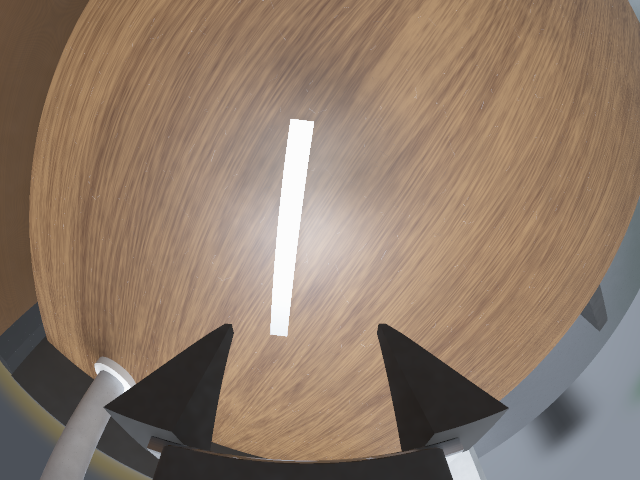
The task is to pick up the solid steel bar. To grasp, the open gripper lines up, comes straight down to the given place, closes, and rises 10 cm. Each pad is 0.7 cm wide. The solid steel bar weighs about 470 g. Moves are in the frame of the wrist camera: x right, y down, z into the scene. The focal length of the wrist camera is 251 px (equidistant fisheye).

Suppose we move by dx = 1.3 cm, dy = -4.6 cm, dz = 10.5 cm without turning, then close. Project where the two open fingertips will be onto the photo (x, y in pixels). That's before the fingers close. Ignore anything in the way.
(284, 239) and (367, 239)

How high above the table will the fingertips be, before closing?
0.4 cm

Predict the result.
A finger hits the solid steel bar on the way in.
